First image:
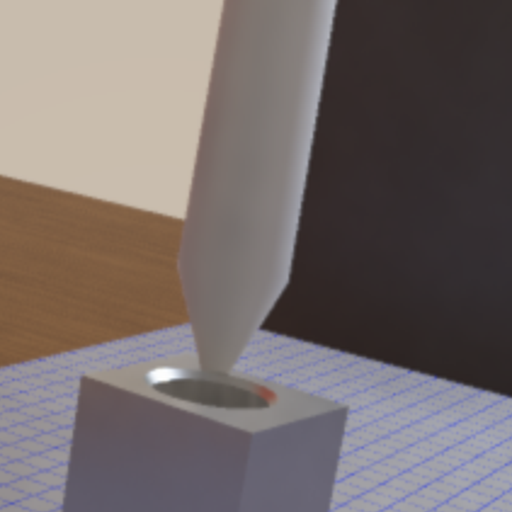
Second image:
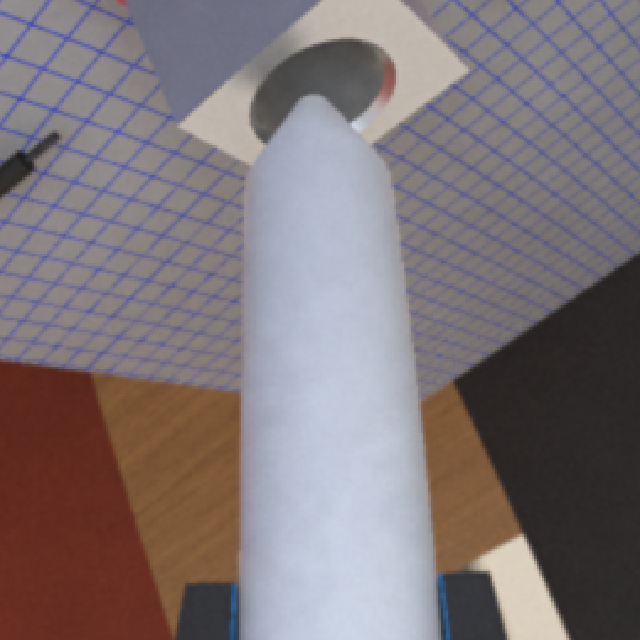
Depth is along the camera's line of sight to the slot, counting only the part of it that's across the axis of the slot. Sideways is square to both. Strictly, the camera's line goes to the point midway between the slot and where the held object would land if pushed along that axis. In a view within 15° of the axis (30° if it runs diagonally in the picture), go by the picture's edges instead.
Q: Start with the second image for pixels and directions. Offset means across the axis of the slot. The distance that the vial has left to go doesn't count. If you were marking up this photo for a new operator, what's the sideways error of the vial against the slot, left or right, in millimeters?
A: Left, 2.9 mm

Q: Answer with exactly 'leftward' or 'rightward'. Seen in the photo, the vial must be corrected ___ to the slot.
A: rightward

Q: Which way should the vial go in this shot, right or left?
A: It should go right.

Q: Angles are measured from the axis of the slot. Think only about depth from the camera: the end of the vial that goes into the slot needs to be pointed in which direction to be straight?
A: Toward the camera

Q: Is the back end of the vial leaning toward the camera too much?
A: Yes

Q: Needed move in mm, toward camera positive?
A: -2.8 mm

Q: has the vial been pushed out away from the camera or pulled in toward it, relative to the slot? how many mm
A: pulled in toward the camera, 2.8 mm

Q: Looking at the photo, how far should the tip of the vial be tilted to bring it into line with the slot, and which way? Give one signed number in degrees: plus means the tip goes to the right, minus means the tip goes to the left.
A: -15°

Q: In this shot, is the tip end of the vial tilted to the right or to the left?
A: It's tilted to the right.
